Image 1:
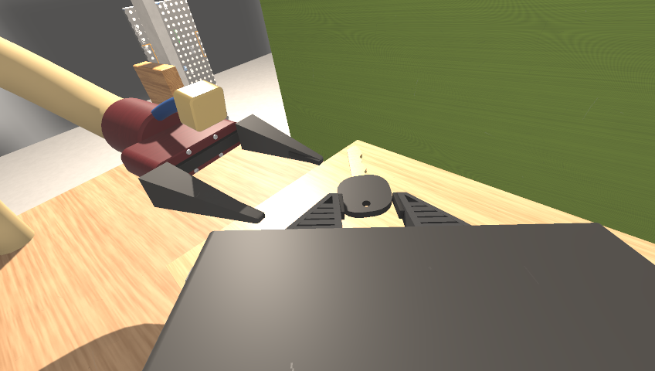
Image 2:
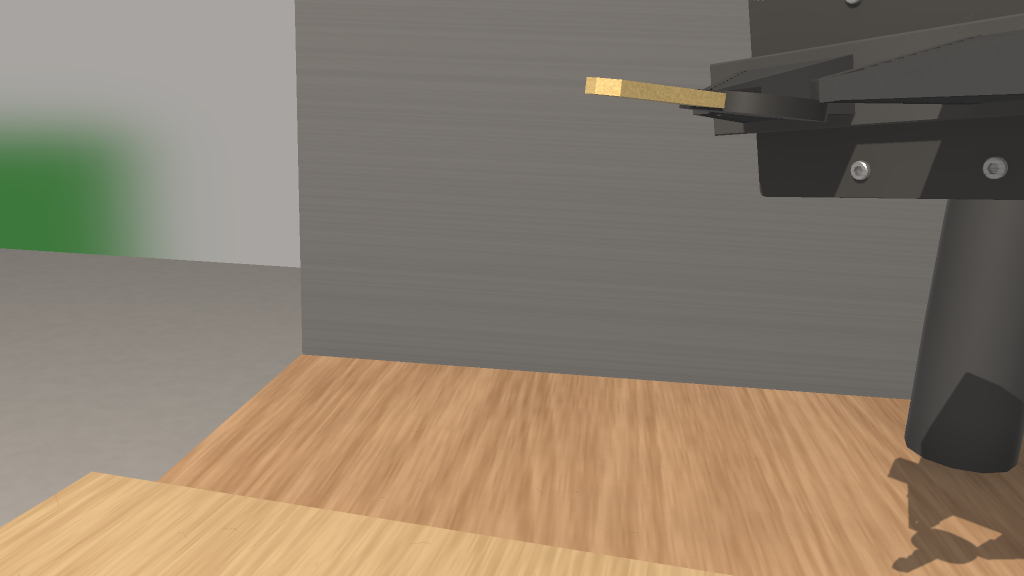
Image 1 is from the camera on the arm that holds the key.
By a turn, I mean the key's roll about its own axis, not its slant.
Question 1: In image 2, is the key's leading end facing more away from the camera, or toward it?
Toward
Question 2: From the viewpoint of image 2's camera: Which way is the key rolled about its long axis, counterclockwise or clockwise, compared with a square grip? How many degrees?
Clockwise, 8°
